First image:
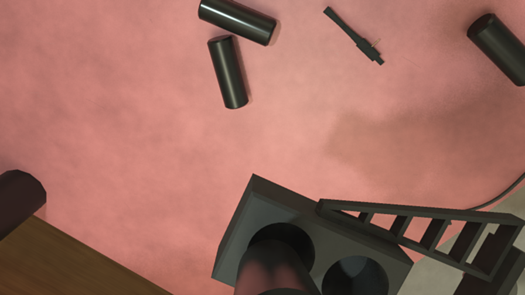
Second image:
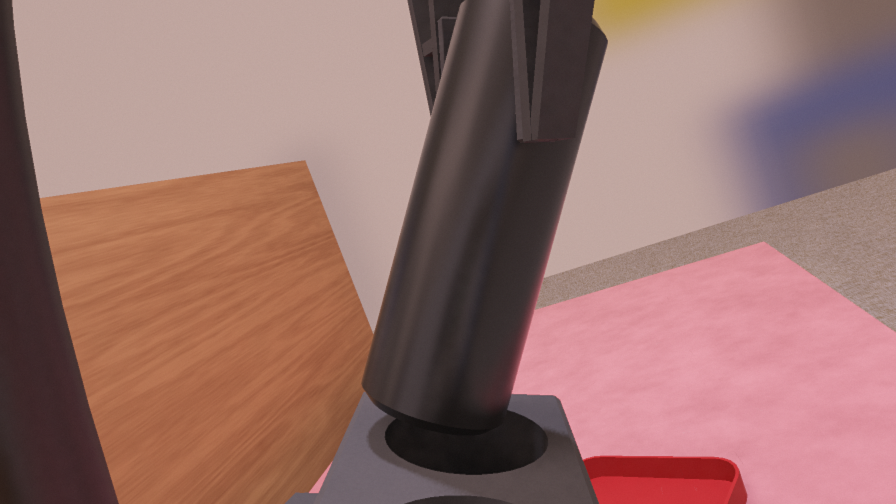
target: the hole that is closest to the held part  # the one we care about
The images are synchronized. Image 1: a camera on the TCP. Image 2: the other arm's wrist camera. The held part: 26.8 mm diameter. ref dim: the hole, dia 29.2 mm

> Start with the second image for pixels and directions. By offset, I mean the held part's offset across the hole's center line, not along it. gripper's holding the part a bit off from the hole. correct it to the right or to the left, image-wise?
to the right
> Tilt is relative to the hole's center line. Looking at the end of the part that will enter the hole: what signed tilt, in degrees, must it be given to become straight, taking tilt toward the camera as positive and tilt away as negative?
-5°
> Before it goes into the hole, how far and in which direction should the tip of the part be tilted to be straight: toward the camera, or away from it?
5° away from the camera
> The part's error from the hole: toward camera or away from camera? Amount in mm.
Away from camera, 2.1 mm.
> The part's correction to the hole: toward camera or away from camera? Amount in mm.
Toward camera, 2.1 mm.
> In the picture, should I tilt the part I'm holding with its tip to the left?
No
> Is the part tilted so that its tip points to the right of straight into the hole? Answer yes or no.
no
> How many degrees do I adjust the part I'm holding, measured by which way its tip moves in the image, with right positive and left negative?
13°
